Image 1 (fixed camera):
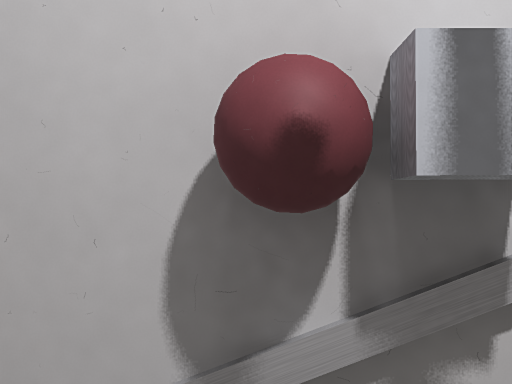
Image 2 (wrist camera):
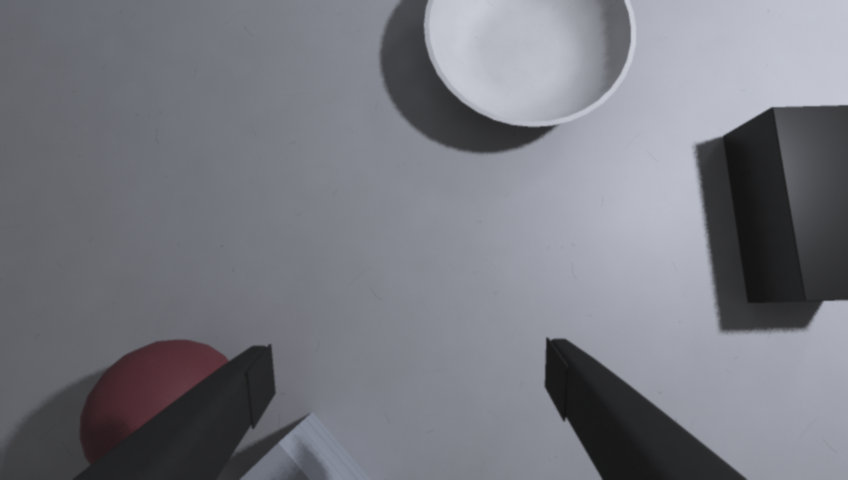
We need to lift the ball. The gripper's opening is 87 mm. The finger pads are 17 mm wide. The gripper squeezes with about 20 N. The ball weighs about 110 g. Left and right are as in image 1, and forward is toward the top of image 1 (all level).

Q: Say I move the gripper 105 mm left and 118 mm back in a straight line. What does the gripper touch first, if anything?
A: Nothing
